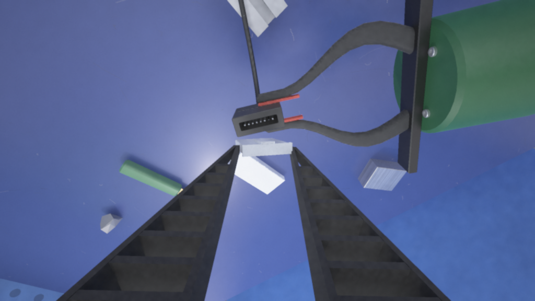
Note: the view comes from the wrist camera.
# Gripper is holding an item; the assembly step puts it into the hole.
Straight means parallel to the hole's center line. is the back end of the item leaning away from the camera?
no

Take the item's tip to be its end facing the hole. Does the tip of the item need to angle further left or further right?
Further right

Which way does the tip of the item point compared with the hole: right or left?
Left

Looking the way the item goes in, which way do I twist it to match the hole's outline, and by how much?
Counterclockwise, 15°

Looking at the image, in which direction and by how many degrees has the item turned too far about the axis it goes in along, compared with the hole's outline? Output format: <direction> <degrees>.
clockwise 15

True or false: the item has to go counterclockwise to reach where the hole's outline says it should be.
True.

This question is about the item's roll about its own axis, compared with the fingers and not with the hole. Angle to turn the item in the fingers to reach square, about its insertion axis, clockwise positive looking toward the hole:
+3°

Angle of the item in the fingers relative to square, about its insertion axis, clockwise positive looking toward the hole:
-3°

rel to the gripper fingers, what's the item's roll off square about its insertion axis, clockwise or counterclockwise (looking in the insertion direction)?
counterclockwise

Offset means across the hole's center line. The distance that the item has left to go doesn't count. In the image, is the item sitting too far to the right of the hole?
No

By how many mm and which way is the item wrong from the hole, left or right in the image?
2 mm left

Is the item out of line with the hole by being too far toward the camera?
No

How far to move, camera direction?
11 mm toward the camera.

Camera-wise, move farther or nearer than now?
Nearer
